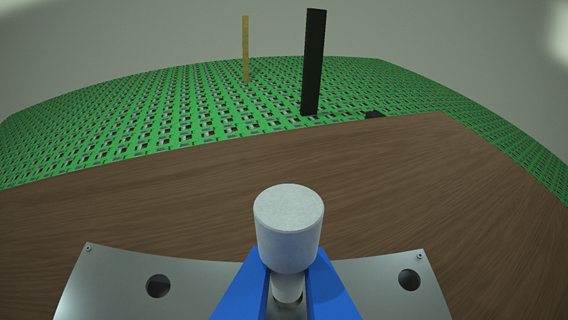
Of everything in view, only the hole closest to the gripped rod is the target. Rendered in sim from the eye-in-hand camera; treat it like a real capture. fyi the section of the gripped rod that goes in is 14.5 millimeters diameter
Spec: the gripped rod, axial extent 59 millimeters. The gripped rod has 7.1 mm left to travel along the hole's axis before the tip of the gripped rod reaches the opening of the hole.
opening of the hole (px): (288, 295)
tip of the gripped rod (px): (286, 290)
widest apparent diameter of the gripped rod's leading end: 30 px
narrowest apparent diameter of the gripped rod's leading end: 25 px
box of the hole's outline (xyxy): [273, 282, 303, 308]
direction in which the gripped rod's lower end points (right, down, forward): [0.00, 0.84, 0.54]
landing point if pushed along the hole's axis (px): (286, 295)
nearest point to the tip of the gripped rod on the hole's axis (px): (288, 289)
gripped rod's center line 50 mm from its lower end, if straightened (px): (294, 229)

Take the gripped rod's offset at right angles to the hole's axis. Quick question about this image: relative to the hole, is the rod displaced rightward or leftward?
It's displaced leftward.

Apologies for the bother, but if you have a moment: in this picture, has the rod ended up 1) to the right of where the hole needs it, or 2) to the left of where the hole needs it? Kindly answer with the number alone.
2

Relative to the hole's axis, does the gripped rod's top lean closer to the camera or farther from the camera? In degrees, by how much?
farther, 1.9°

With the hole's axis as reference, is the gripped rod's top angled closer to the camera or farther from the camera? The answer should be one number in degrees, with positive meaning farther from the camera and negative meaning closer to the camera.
1.9

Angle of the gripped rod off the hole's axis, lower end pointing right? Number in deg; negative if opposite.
2.4

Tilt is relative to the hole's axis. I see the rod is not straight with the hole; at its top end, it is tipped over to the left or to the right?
It is tipped to the left.

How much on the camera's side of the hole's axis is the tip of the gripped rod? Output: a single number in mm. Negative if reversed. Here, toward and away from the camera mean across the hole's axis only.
0.3
